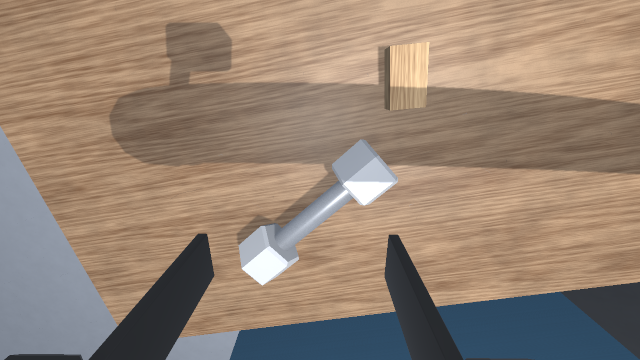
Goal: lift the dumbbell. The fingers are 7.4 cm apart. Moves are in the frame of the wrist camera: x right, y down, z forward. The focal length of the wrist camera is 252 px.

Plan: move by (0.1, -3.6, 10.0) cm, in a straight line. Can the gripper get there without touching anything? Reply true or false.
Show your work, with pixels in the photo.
Path of the gripper's tip: (298, 255) to (310, 175)
Height above the table: 18.4 cm to 7.8 cm
Nothing is in the way.
Answer: true

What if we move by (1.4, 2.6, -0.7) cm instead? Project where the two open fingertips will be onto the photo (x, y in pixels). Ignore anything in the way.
(239, 324) and (426, 326)

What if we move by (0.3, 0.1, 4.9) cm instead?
(250, 233) and (370, 233)

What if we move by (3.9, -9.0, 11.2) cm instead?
(312, 113) and (397, 113)

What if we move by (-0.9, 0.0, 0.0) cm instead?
(189, 254) and (363, 255)

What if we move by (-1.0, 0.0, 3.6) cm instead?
(220, 235) and (351, 236)

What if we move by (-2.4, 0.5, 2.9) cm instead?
(190, 247) and (327, 248)
